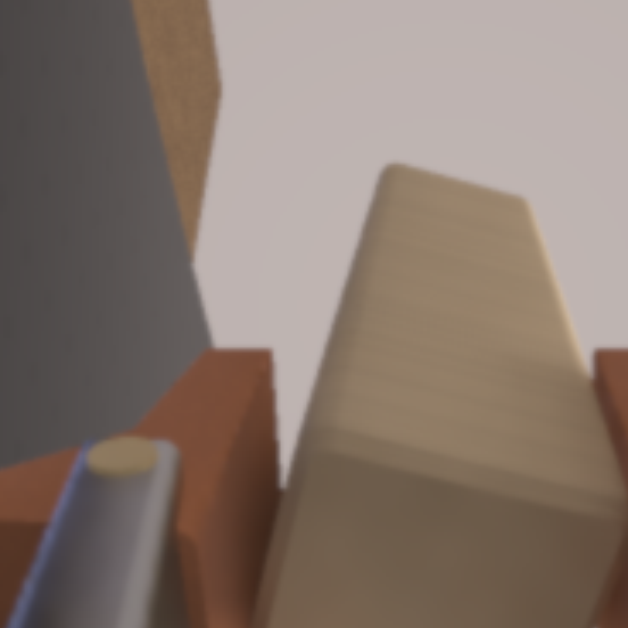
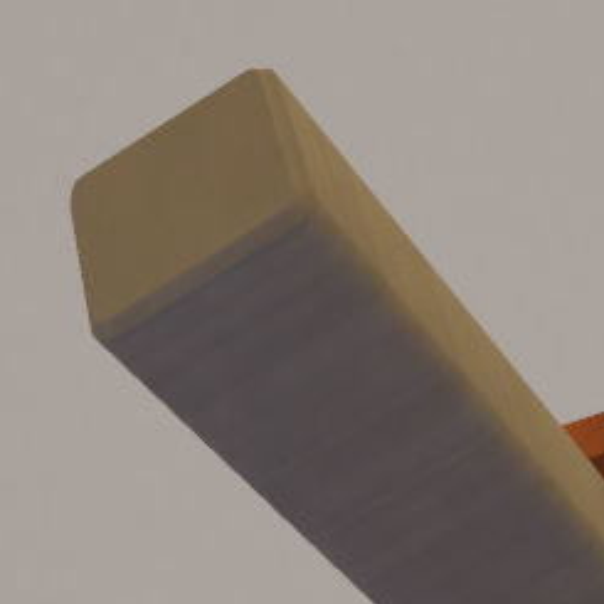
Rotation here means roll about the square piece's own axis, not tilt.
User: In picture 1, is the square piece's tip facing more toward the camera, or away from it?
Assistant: Away
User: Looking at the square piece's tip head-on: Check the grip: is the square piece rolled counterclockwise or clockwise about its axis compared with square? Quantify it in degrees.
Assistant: Counterclockwise, 15.8 degrees
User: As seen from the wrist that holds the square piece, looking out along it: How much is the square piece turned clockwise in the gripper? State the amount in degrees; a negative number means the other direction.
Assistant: +15.8
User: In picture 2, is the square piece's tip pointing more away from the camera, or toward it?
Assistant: Toward
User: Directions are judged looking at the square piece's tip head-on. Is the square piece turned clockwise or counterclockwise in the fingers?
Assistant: Counterclockwise
